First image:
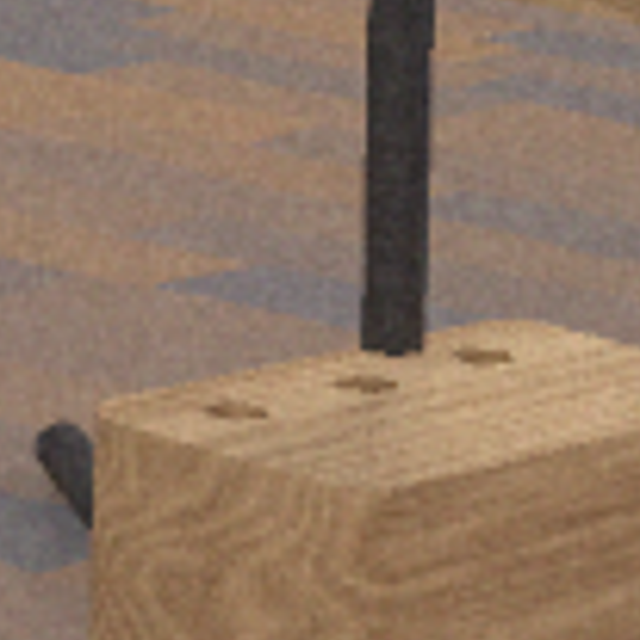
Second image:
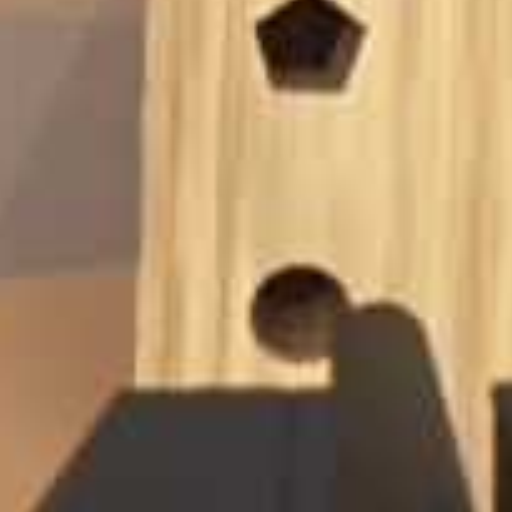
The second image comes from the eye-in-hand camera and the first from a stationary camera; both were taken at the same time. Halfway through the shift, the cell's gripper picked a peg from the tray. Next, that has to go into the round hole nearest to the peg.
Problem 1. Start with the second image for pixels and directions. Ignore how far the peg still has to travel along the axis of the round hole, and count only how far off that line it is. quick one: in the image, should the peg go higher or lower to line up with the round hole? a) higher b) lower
a

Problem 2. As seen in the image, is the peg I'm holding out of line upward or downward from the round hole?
downward

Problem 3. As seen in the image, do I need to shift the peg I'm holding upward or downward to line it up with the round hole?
upward

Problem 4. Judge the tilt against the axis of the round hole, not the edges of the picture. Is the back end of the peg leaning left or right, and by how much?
Left, 2°

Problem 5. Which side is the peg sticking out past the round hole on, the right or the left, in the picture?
right

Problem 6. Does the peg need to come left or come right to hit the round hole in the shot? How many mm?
Left, 6 mm

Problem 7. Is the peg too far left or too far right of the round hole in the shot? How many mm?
Right, 6 mm
